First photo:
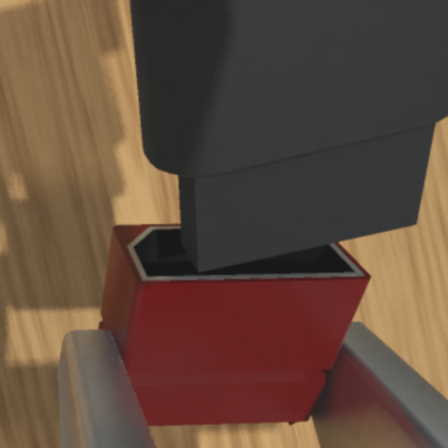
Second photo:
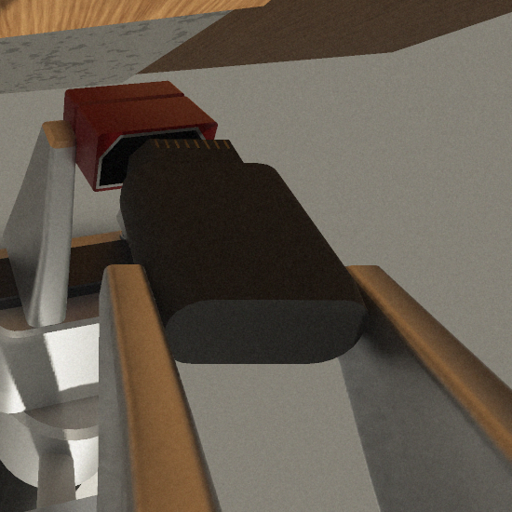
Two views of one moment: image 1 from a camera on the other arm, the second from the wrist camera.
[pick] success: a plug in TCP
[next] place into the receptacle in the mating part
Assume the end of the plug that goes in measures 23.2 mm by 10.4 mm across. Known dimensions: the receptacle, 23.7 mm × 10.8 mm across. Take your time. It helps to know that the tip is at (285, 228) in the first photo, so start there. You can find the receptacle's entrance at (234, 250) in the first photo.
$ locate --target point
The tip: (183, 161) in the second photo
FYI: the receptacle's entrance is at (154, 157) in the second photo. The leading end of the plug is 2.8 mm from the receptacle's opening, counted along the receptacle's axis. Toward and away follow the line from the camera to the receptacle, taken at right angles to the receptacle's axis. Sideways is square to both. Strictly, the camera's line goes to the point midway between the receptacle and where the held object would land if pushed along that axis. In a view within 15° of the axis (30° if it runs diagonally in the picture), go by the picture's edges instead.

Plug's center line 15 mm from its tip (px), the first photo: (291, 101)
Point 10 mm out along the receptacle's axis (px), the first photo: (256, 170)
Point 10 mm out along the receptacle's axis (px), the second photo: (176, 182)
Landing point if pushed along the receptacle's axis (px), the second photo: (177, 154)
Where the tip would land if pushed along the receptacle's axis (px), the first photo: (278, 249)
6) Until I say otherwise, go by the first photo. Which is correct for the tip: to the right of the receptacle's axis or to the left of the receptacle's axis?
Right
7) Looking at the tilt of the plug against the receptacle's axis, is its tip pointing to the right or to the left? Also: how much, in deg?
12 degrees right
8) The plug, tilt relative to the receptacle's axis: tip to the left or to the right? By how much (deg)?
12 degrees right
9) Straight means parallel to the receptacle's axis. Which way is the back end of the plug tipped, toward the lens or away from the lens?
Toward the lens
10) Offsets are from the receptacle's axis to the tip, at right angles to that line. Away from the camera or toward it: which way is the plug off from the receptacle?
away
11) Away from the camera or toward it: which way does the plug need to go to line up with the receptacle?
toward
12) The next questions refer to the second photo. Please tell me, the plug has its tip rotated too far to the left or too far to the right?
Too far to the right.
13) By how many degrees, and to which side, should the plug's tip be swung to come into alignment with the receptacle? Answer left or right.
10 degrees, left
